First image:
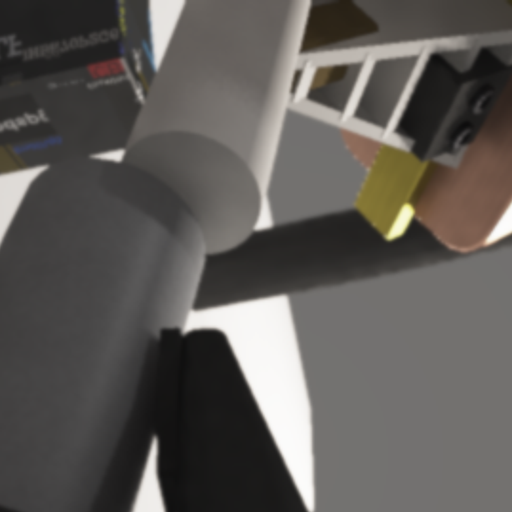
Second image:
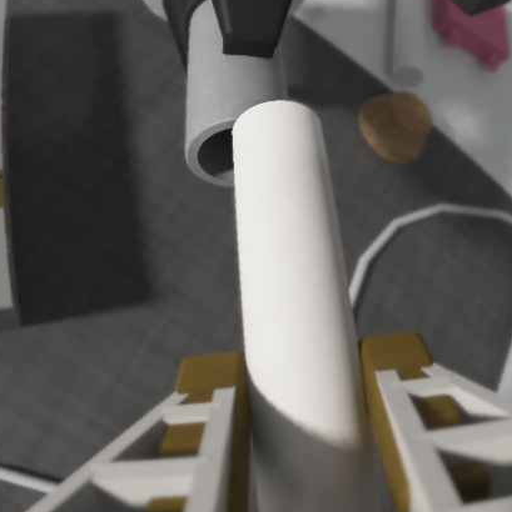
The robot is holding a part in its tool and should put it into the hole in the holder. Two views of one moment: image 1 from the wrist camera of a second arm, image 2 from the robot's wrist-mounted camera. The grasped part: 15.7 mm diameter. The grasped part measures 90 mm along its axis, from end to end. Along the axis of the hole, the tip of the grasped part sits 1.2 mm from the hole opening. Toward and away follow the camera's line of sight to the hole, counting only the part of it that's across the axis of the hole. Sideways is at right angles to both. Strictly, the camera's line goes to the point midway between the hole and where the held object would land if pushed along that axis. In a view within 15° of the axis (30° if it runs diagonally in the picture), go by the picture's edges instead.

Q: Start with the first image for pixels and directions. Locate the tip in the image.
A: (188, 196)

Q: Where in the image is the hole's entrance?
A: (114, 235)

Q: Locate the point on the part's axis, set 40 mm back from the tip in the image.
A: (248, 6)

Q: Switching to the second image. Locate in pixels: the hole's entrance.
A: (240, 156)

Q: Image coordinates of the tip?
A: (277, 132)

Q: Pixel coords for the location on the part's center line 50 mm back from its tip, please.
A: (308, 415)

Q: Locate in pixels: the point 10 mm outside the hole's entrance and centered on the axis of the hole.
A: (242, 198)

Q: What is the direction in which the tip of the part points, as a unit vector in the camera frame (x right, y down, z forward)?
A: [-0.10, -0.92, 0.37]

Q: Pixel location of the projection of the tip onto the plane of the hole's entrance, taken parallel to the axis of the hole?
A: (276, 127)

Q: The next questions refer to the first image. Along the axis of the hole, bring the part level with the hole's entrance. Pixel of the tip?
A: (186, 204)

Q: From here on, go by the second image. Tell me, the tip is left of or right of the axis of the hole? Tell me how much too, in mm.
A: Right, 7.0 mm

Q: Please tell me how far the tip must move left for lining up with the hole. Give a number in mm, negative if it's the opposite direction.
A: +7.0

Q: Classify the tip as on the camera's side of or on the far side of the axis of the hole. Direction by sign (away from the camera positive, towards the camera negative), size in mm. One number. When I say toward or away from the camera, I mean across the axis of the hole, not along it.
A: -7.2

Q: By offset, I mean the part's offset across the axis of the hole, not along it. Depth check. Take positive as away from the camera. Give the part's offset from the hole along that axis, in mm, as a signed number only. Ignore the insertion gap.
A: -7.2

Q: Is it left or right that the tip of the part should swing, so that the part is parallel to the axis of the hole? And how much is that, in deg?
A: 0°

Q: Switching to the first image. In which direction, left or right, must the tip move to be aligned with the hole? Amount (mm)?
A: Left, 6.1 mm

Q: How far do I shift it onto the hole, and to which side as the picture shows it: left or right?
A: 6.1 mm to the left

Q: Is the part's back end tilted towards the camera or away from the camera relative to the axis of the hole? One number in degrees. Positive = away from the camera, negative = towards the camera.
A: 0
